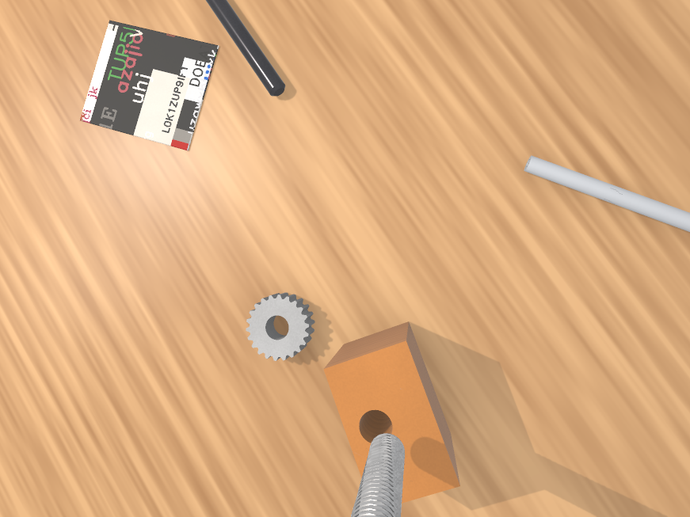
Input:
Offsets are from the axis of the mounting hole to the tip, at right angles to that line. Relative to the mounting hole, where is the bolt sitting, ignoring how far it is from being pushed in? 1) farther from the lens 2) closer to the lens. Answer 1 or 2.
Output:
1
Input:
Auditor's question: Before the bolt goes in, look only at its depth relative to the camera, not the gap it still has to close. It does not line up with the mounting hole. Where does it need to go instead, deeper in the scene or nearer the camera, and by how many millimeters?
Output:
Nearer the camera, 1 mm
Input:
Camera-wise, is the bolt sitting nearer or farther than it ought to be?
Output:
farther
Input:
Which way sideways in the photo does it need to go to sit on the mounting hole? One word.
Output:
left
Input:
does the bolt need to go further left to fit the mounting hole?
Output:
yes
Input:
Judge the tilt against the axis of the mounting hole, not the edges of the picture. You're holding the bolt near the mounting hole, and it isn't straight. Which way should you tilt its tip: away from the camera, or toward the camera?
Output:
toward
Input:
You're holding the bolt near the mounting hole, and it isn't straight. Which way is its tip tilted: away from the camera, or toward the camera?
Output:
away
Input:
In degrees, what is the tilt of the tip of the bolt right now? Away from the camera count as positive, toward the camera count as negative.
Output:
+3°
